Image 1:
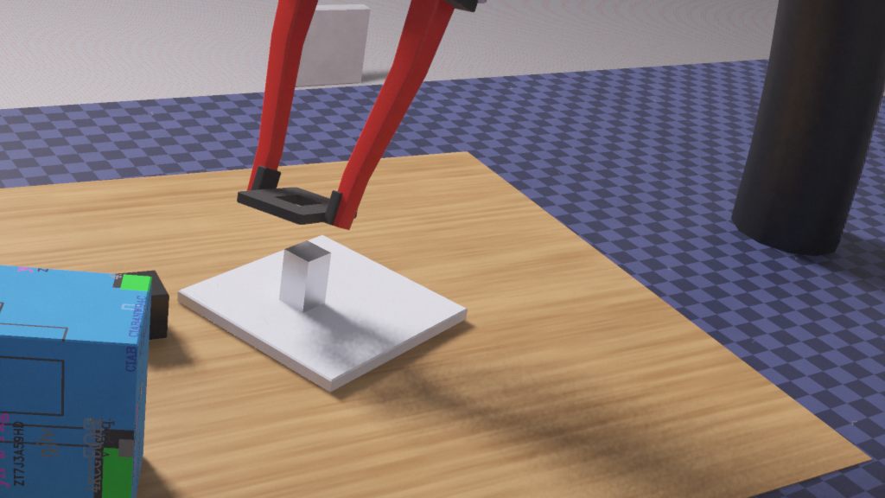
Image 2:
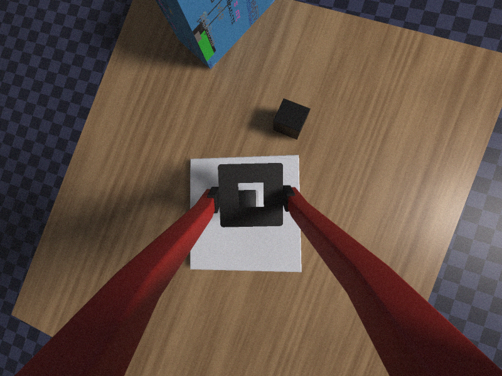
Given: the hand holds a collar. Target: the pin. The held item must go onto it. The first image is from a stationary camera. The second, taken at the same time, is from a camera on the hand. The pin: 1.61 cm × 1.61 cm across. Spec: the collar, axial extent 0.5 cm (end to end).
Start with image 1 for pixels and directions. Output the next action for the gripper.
Swing the collar's rear end 2.2 degrees to the left and 12.3 degrees nearer to the camera, pivoting on its leading end. Shift the collar 7.3 mm to the right and 1.5 mm nearer to the camera. Then push it straight on.
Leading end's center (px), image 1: (297, 210)
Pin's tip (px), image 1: (307, 250)
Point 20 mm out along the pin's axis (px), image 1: (312, 213)
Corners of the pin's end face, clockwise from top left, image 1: (284, 249), (307, 240), (331, 252), (308, 262)
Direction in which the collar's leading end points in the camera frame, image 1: [-0.18, 0.95, 0.24]
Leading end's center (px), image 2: (251, 194)
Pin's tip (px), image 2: (245, 200)
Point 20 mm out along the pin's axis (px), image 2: (241, 200)
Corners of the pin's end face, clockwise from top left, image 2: (235, 190), (255, 189), (256, 210), (235, 210)
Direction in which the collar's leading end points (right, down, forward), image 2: [0.00, -0.14, 0.99]
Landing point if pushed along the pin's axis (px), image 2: (253, 195)
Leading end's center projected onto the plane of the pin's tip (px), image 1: (292, 247)
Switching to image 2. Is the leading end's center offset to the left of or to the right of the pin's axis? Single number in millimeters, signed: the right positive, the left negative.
+6.5
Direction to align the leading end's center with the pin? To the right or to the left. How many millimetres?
Left, 6.5 mm
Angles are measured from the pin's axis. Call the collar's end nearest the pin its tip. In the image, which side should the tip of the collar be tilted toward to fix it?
Right
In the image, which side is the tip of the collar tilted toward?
Left
